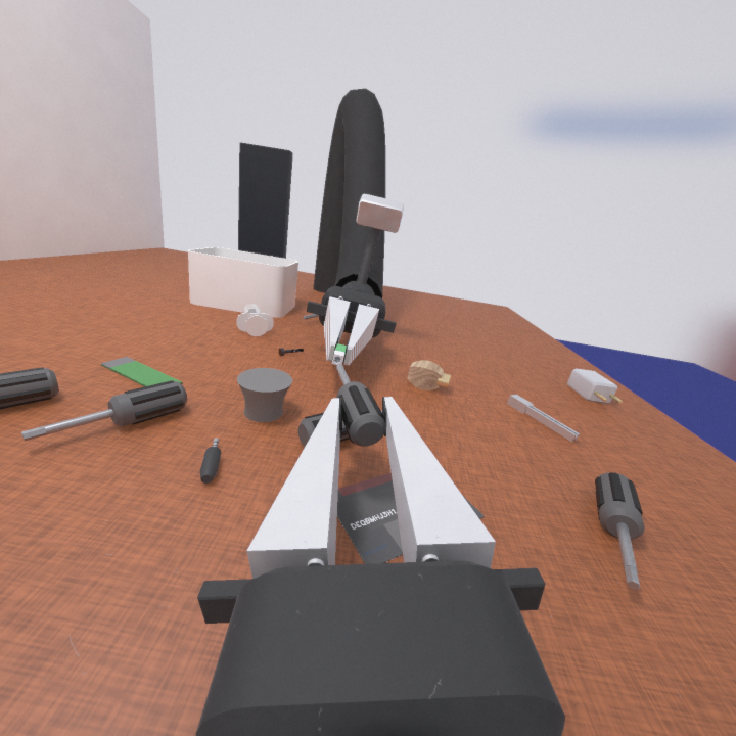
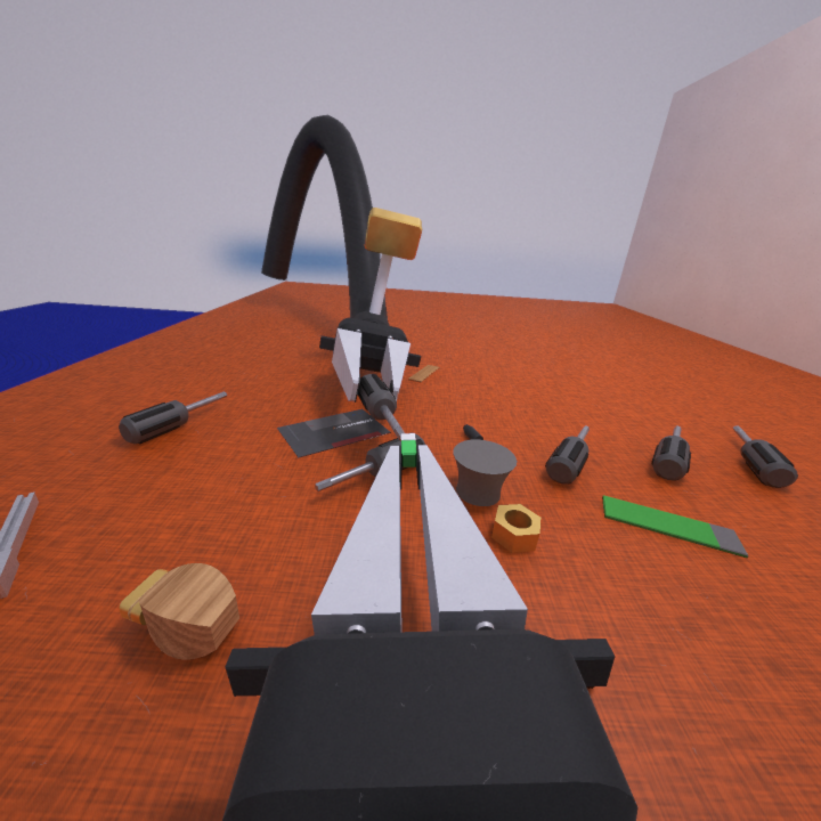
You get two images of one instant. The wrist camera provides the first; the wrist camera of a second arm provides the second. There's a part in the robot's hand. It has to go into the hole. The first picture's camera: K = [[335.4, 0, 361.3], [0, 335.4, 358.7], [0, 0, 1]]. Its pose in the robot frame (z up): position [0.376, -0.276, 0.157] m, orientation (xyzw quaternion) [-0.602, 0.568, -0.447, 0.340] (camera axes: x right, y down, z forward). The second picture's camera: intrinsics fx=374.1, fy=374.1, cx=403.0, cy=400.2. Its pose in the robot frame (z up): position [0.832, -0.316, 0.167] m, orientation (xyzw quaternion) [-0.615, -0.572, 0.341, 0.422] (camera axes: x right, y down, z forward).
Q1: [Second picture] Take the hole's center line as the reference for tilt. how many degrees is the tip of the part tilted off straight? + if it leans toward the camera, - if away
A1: -3.8°

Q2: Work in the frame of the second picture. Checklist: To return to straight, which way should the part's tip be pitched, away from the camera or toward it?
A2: The tip should be pitched 3.8° toward the camera.

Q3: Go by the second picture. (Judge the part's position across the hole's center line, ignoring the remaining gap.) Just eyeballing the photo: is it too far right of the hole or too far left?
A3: It's too far left.

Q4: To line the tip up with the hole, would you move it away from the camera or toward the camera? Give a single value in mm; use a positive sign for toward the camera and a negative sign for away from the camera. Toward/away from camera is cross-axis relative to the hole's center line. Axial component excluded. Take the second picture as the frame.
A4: +2.2

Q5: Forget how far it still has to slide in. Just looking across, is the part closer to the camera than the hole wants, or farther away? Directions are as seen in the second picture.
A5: farther away

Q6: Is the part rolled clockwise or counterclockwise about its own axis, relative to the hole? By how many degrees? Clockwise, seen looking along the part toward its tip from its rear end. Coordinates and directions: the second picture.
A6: Hard to tell from this view: somewhere between 6.0° clockwise and 27.0° counterclockwise. I'd look again from closer, or from another side.

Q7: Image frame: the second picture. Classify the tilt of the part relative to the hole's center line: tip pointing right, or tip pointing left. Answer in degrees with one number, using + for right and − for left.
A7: +17.6

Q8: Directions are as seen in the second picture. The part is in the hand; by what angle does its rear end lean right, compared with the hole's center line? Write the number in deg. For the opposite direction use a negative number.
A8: -17.6
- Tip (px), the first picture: [339, 367]
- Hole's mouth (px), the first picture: [337, 359]
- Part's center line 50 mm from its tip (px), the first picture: [353, 397]
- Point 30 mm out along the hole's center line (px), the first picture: [332, 375]
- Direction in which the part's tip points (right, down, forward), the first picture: [-0.25, -0.40, 0.88]
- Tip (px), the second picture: [403, 438]
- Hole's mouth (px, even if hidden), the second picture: [408, 440]
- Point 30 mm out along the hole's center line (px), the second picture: [406, 419]
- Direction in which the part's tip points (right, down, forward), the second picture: [0.32, 0.40, -0.86]
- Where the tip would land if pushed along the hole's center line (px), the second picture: [403, 443]
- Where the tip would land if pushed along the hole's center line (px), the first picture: [340, 363]

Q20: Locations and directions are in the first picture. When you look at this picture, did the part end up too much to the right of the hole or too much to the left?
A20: right
